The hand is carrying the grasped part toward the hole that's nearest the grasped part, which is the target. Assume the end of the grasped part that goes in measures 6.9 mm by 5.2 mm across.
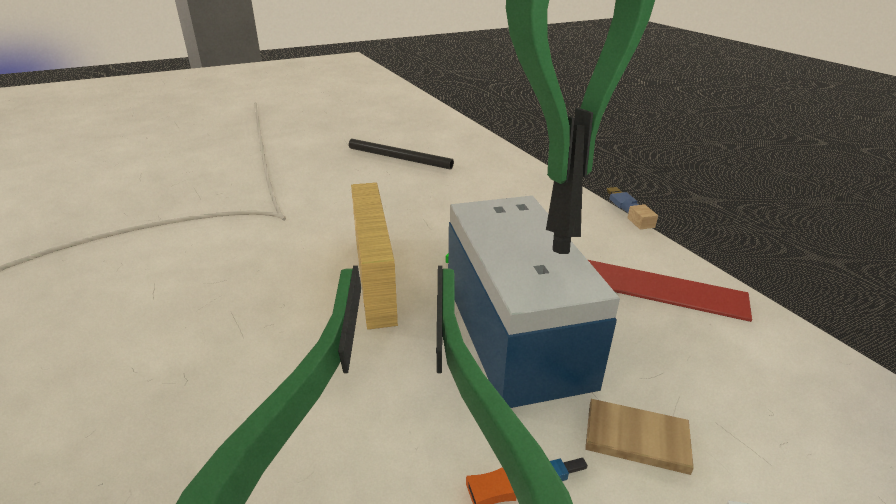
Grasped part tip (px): (560, 252)
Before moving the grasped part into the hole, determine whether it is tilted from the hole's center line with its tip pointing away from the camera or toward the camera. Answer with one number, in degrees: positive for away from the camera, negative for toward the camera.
-21
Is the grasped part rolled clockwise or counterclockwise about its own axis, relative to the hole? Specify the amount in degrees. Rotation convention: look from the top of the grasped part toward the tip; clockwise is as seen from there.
Hard to tell from this view: probably between 19° clockwise and 10° counterclockwise. A closer look or another angle would help.
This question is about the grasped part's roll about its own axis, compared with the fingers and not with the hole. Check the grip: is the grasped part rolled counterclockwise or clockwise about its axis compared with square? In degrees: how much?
Hard to tell from this view: somewhere between 28° clockwise and 1° counterclockwise. A closer look or another angle would help.
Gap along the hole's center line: 8 mm
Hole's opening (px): (541, 269)
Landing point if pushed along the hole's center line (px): (558, 266)
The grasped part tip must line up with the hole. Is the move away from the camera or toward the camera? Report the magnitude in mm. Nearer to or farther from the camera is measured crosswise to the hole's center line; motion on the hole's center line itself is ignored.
5 mm toward
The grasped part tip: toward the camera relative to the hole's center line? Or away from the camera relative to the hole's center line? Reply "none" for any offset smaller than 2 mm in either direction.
Away
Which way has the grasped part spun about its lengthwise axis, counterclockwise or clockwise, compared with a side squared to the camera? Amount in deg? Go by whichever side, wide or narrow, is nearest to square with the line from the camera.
Unclear from this view: somewhere between 23° counterclockwise and 53° counterclockwise. I'd look again from closer, or from another side.
